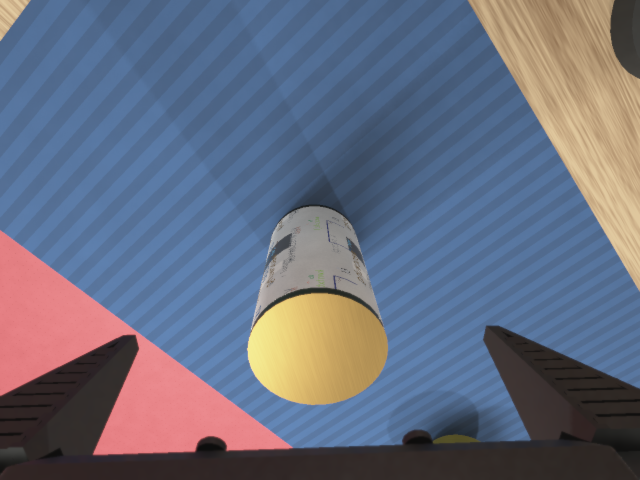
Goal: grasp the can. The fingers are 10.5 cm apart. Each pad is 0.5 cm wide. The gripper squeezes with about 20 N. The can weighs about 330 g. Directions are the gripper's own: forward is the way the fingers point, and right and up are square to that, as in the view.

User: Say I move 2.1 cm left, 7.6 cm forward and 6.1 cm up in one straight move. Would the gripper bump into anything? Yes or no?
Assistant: No

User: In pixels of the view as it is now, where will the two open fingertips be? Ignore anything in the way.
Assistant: (131, 106) and (381, 104)

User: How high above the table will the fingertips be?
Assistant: 9.3 cm
